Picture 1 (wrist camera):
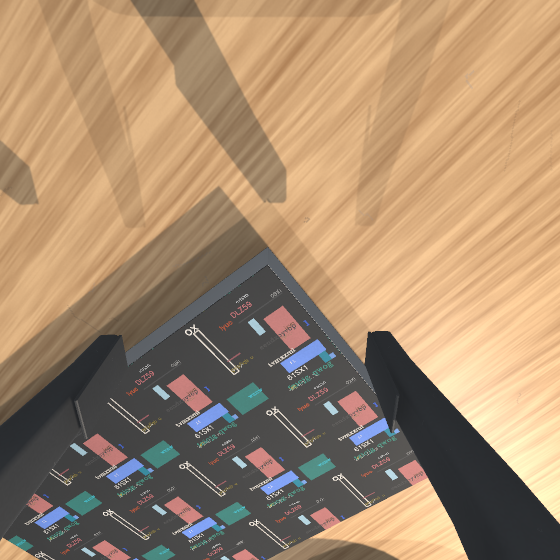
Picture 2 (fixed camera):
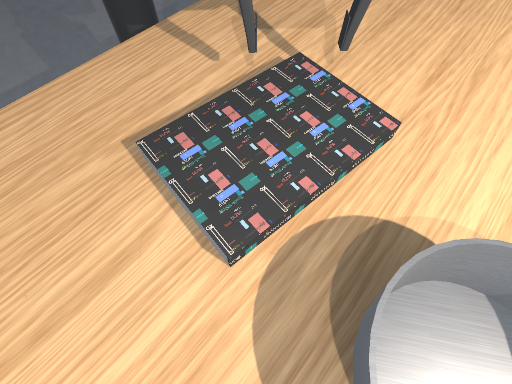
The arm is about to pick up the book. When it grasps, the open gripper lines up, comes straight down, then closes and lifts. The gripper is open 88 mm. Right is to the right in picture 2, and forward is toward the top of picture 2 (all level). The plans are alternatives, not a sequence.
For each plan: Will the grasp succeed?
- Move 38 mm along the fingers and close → No.
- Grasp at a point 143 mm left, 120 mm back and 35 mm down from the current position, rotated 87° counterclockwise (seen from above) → No.
